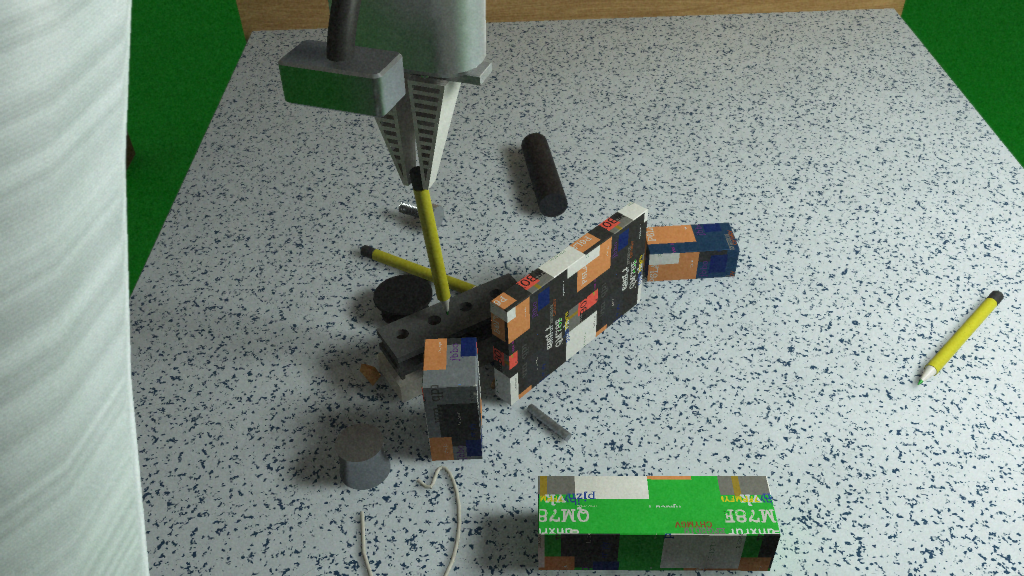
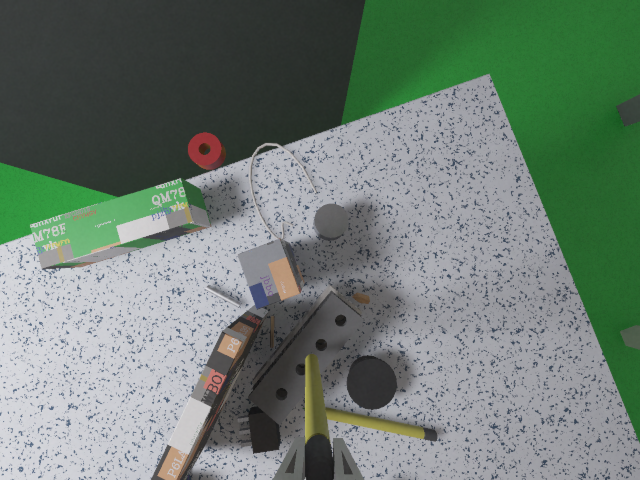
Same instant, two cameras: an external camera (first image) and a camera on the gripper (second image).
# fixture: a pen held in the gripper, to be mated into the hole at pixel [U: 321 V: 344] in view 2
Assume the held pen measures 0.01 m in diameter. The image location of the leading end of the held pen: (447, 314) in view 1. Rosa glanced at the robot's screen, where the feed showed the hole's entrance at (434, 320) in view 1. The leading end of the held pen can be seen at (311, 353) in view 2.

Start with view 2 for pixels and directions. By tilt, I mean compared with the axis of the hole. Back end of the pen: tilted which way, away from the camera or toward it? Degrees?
Toward the camera, 5°

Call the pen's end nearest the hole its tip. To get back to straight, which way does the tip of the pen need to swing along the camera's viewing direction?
Toward the camera

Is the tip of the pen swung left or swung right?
It's swung left.

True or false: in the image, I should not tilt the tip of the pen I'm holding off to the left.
True

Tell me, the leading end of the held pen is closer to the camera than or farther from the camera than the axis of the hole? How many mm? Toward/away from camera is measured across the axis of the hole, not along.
farther, 6 mm

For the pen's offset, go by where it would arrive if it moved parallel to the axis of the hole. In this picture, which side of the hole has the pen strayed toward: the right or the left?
It has strayed toward the left.

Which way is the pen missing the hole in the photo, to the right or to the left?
It's missing it to the left.

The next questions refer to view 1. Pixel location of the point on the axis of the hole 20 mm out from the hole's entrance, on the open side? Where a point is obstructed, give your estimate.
(431, 300)

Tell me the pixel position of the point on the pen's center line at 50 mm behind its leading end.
(437, 266)

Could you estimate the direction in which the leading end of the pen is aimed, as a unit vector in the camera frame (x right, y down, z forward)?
[0.09, 0.70, 0.71]

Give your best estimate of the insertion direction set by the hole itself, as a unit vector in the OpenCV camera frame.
[0.03, 0.75, 0.66]

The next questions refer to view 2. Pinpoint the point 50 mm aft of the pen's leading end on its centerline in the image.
(312, 375)

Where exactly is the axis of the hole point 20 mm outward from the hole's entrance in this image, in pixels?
(321, 353)

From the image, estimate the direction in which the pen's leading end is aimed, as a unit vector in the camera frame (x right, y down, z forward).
[-0.04, 0.14, 0.99]

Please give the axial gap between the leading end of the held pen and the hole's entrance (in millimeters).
3 mm

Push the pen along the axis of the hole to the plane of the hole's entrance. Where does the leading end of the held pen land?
(311, 351)

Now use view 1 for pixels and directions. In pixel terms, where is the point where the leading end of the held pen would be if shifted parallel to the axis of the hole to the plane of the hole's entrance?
(447, 317)

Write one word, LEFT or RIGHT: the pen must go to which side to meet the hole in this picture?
LEFT

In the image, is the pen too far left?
No

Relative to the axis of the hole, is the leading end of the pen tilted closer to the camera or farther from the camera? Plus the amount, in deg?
farther, 4°
